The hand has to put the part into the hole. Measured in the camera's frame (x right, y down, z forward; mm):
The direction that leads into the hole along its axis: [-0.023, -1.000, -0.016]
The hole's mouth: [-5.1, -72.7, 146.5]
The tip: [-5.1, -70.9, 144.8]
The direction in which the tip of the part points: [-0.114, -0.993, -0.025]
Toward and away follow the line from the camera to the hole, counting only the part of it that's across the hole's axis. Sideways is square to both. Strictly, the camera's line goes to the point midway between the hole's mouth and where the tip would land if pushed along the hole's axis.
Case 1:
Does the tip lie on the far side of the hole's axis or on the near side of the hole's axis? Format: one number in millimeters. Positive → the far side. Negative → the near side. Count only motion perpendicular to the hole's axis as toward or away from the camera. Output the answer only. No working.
-1.7

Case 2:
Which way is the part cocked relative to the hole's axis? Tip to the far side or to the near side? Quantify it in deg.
0°

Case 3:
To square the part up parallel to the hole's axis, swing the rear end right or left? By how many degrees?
left, 5°

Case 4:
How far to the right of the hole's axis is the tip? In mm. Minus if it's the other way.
0.0
